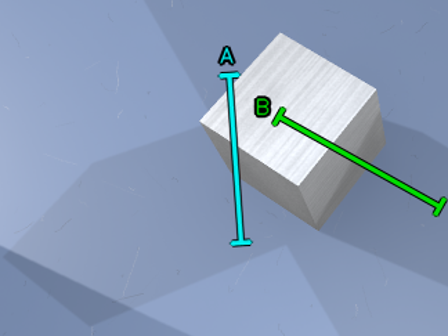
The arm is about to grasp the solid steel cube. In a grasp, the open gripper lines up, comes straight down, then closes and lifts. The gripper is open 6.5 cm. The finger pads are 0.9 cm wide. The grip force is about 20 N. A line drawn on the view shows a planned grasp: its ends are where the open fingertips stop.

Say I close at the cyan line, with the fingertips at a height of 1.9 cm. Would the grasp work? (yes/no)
no
